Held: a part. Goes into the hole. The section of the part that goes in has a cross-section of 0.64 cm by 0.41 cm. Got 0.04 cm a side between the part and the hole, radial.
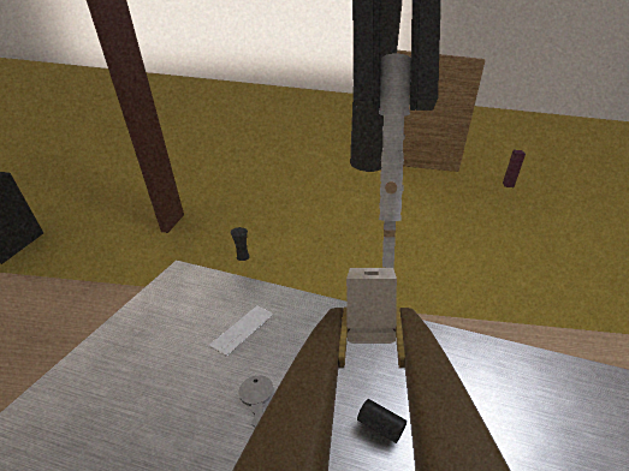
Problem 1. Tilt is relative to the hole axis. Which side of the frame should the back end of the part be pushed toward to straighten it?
Left
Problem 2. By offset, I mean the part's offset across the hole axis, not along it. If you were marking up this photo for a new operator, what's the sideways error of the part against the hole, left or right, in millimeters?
Right, 6.0 mm
